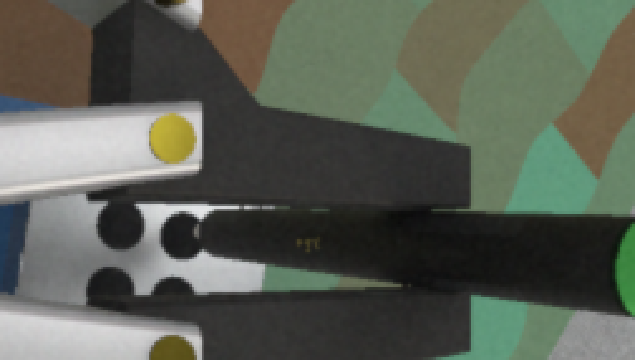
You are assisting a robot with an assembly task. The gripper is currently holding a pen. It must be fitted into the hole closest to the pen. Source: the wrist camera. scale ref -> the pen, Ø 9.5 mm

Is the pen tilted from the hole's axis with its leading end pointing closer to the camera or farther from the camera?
closer
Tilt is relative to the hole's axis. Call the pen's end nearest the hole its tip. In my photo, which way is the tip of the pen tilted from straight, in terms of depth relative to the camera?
Toward the camera
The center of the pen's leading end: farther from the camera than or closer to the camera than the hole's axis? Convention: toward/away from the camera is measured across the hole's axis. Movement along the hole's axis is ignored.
closer
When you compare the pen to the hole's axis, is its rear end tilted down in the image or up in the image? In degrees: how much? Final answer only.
down, 1.0 degrees
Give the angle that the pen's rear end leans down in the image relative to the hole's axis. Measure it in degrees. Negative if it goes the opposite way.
1.0
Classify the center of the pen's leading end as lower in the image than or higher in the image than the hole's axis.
higher
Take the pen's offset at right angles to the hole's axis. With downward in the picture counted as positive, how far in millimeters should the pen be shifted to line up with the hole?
+1 mm
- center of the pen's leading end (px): (194, 231)
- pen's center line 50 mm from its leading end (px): (305, 240)
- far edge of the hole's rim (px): (206, 237)
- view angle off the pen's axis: 20.1 degrees
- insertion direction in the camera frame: [-0.53, -0.03, 0.85]
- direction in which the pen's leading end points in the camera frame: [-0.56, -0.05, 0.83]
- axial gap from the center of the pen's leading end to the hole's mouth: 12 mm
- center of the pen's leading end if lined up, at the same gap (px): (199, 237)
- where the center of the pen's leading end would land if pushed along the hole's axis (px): (178, 230)
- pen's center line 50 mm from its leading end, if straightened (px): (293, 233)
